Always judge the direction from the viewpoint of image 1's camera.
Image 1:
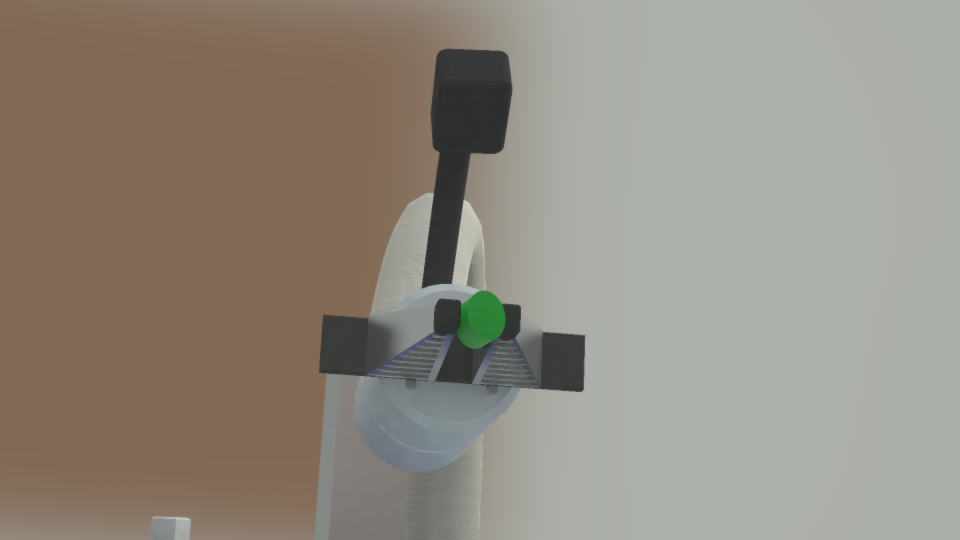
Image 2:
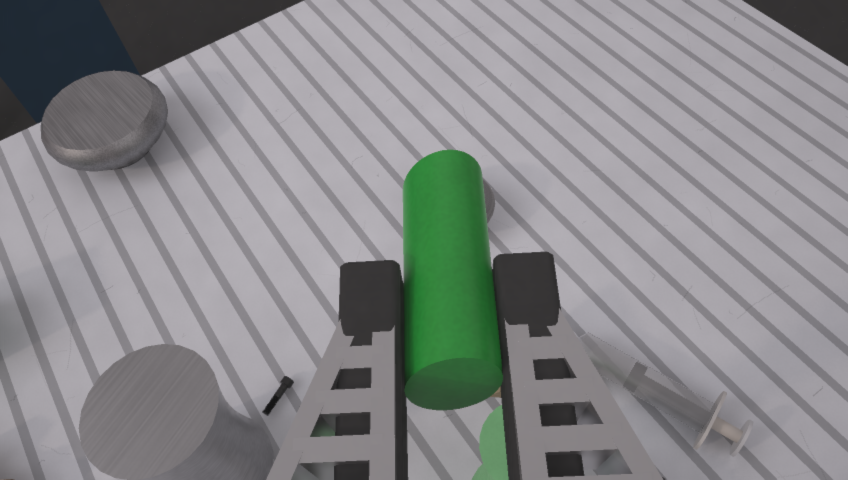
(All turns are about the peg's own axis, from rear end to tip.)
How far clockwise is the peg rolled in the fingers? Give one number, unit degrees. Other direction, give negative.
-17
